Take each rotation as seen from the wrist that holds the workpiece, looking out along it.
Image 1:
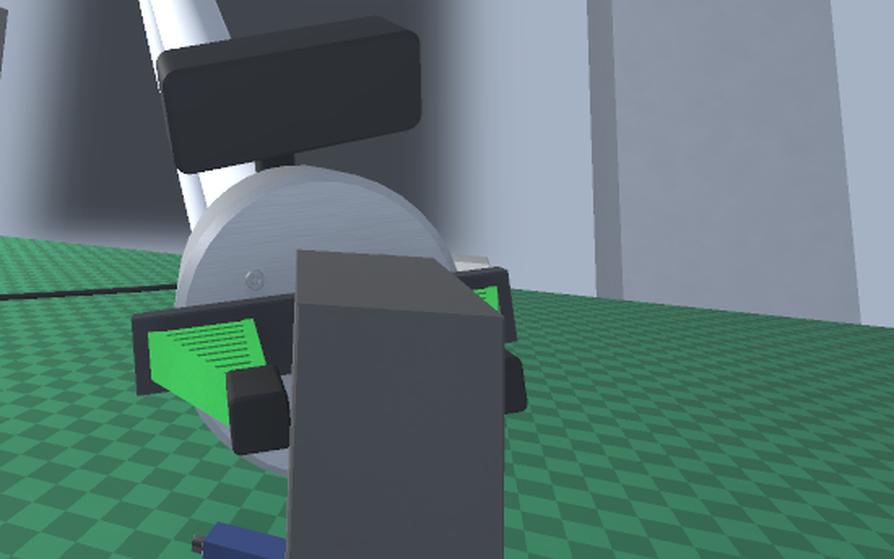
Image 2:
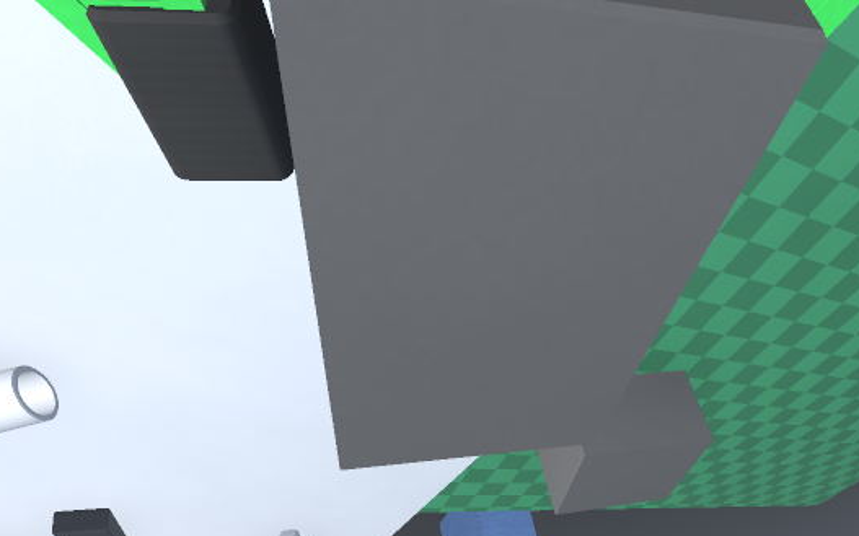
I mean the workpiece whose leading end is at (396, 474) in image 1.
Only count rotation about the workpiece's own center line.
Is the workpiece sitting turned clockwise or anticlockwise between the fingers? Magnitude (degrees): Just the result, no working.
anticlockwise, 9°
